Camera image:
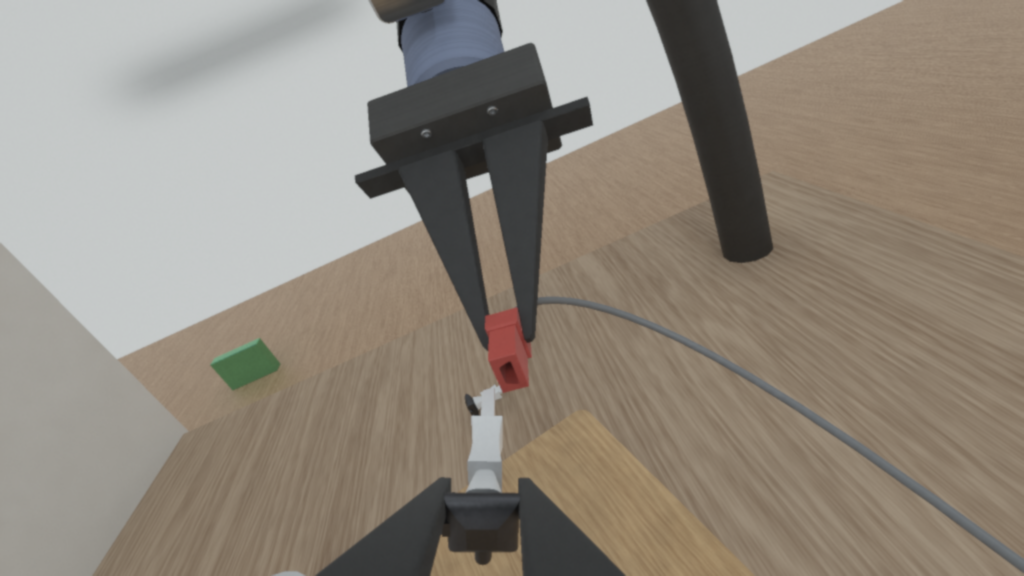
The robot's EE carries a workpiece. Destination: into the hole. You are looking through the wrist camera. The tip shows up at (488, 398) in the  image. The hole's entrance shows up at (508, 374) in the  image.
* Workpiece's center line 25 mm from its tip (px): (486, 448)
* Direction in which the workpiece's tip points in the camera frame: [-0.01, -0.50, 0.87]
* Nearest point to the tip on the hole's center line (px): (508, 376)
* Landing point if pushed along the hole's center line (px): (489, 395)
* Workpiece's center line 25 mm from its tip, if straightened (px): (486, 448)
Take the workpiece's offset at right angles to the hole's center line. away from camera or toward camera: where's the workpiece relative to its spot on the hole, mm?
away from camera, 11.0 mm
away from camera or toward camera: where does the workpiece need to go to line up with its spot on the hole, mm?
toward camera, 11.0 mm
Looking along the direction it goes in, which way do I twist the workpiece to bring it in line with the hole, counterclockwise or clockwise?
Twist it 19° counterclockwise.
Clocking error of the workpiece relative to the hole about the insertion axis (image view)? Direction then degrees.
CW 19 deg
